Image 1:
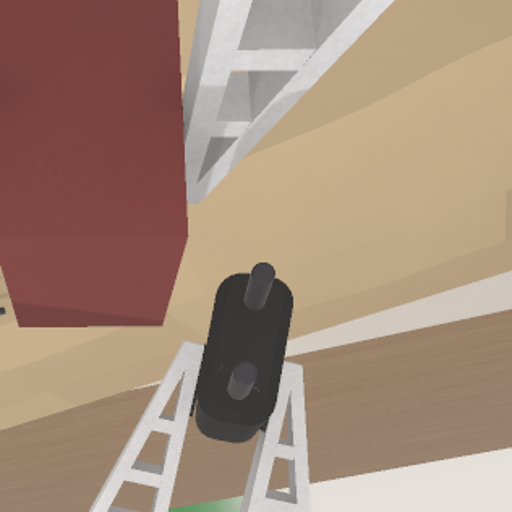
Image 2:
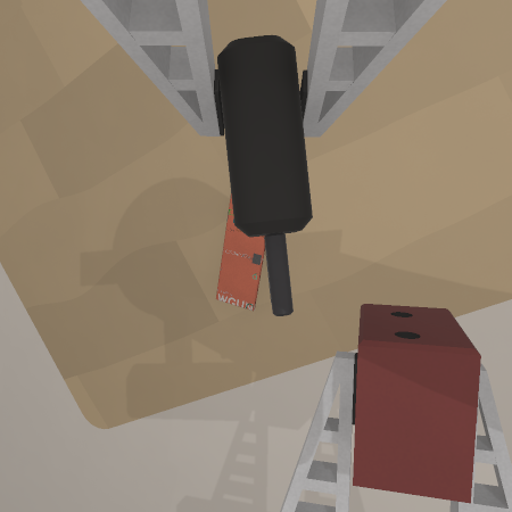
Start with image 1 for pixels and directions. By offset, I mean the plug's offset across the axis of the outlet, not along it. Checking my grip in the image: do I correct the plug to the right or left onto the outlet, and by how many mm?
Left, 30.9 mm

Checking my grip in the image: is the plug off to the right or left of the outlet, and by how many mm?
Right, 30.9 mm

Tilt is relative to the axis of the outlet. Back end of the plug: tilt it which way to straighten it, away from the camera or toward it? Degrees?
Toward the camera, 7°

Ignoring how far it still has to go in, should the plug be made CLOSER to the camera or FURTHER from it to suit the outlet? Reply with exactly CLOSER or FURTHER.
FURTHER

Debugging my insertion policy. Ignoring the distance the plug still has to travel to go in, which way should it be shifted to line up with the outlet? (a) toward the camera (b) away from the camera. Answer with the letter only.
b

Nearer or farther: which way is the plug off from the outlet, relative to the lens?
Nearer

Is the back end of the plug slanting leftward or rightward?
It slants rightward.
